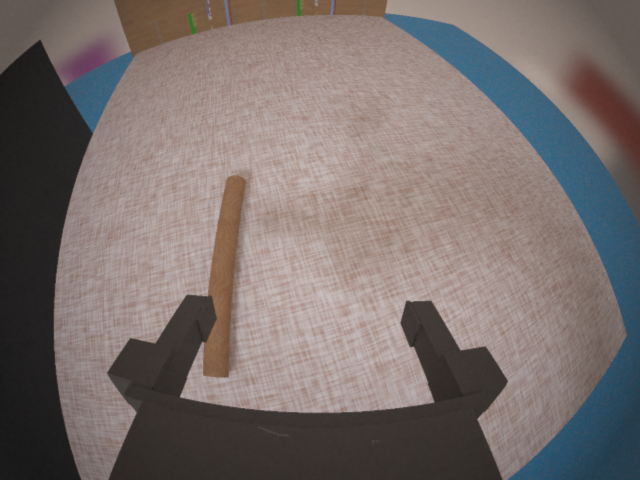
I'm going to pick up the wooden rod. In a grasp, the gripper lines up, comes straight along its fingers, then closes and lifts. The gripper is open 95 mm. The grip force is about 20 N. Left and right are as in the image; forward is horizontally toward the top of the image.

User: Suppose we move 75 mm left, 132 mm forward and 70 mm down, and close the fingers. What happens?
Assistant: It's held firmly, and lifts cleanly.

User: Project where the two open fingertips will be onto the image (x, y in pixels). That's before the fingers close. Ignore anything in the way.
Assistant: (190, 186) and (281, 185)

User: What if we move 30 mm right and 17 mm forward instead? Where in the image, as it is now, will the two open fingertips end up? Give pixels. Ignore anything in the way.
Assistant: (274, 278) and (448, 279)

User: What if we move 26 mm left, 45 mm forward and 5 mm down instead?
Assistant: (188, 232) and (346, 236)

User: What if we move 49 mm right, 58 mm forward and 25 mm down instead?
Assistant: (312, 230) and (444, 235)
